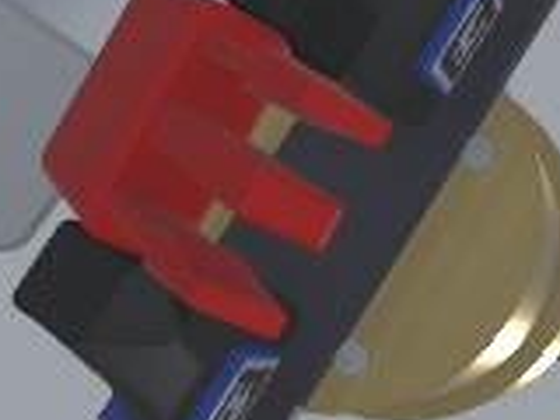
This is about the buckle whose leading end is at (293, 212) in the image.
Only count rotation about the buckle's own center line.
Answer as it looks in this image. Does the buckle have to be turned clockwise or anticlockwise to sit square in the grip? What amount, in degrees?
clockwise, 4°
